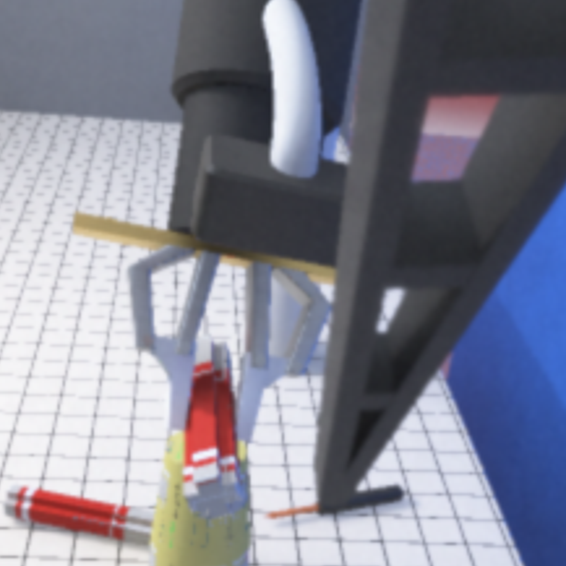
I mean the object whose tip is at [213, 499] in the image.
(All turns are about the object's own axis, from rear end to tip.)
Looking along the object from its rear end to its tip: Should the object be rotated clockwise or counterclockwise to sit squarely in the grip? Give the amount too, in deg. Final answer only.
counterclockwise, 29°
